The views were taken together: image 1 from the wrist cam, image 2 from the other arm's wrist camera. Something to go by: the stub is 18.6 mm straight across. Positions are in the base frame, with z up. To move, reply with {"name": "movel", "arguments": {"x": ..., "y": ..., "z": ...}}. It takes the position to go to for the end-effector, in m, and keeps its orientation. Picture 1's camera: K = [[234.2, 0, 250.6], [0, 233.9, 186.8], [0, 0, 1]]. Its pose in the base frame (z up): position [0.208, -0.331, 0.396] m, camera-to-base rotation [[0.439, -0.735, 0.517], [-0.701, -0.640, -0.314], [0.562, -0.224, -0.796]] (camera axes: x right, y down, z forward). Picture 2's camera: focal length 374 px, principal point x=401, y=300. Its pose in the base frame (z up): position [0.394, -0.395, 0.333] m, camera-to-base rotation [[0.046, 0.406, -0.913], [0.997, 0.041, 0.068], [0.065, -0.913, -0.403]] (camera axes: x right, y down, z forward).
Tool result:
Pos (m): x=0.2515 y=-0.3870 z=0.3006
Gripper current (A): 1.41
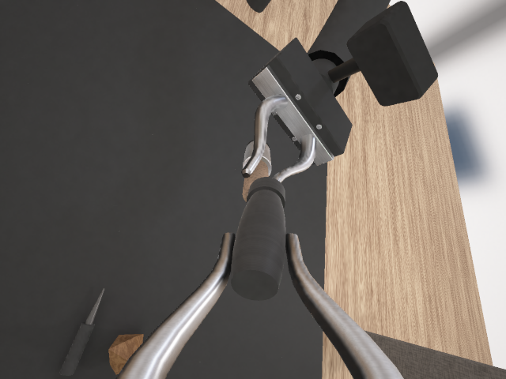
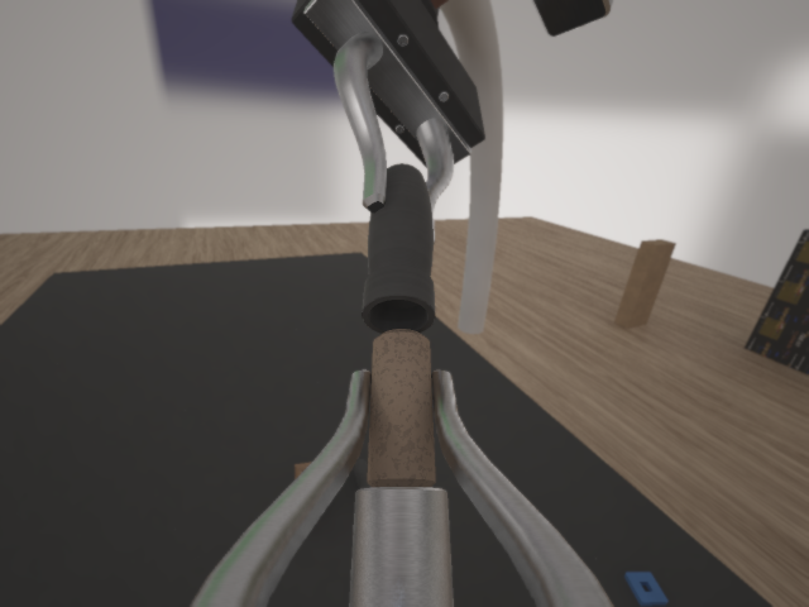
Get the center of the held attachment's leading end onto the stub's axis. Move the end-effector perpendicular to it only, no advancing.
{"name": "movel", "arguments": {"x": 0.2467, "y": -0.3854, "z": 0.2938}}
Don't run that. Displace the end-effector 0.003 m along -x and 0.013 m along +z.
{"name": "movel", "arguments": {"x": 0.2485, "y": -0.3870, "z": 0.3136}}
